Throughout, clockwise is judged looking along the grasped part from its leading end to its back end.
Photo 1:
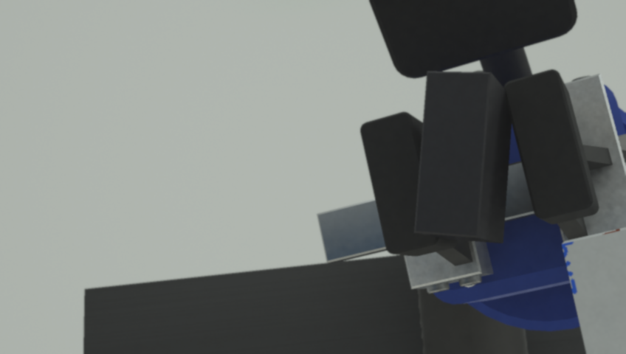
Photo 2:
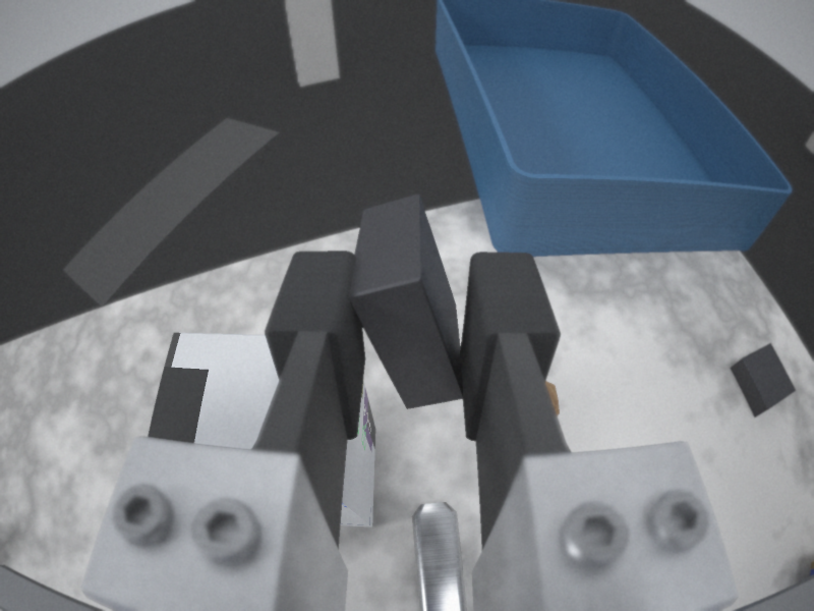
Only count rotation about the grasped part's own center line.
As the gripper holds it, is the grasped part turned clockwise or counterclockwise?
clockwise
